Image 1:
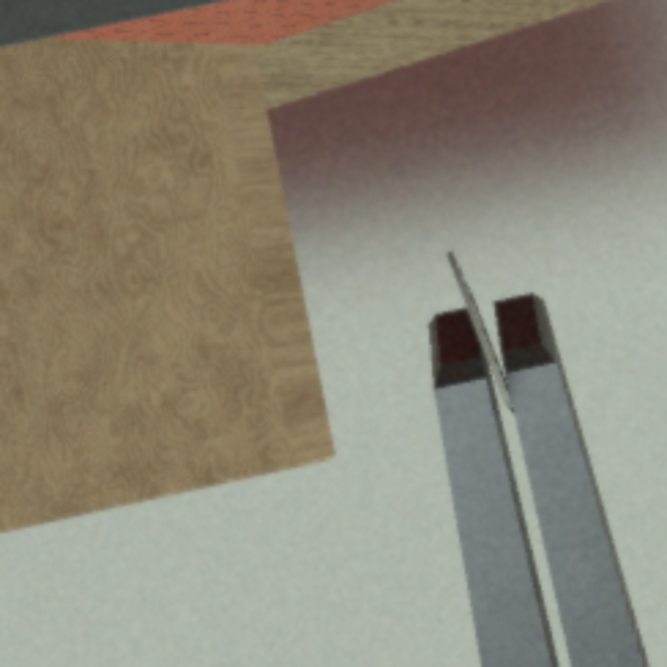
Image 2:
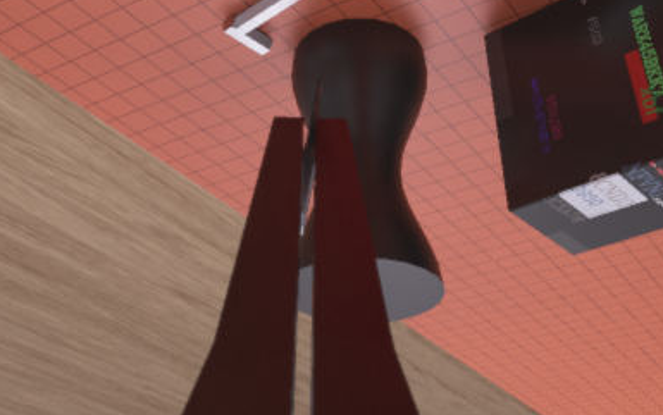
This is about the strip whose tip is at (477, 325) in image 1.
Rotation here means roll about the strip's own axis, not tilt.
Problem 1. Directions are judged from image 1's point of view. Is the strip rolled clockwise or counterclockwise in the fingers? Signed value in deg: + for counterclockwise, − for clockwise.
9

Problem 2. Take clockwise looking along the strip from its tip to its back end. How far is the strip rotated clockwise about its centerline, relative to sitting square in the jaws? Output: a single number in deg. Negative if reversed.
-9

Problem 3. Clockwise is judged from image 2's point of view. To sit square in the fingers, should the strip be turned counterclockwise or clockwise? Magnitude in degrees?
9 degrees counterclockwise
